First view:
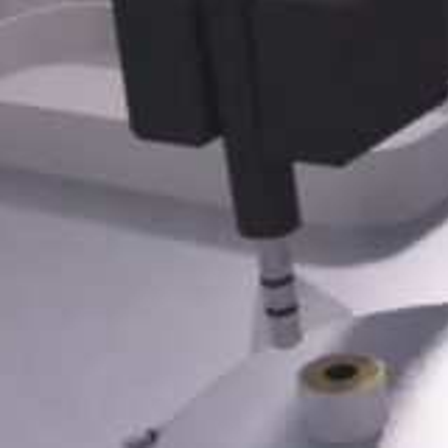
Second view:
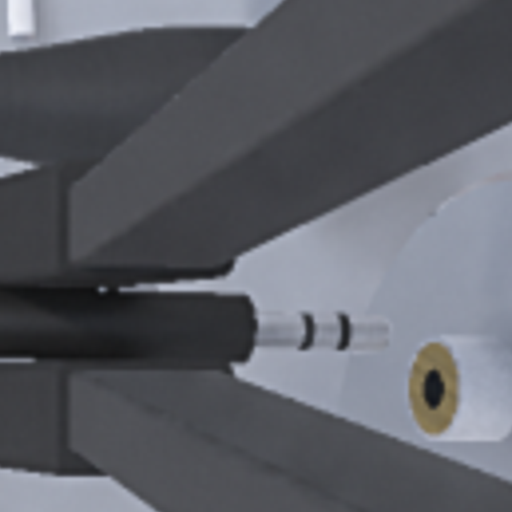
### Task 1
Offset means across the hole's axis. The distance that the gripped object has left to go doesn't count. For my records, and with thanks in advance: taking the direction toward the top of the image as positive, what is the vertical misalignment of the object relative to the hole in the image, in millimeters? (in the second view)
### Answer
+5 mm
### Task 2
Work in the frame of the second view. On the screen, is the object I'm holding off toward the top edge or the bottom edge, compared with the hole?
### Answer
top
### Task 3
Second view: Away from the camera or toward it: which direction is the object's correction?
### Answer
Toward the camera.
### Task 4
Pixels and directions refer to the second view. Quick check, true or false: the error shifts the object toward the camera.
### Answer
False
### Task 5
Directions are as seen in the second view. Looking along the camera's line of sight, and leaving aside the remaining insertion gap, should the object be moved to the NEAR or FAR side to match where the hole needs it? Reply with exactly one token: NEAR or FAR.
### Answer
NEAR
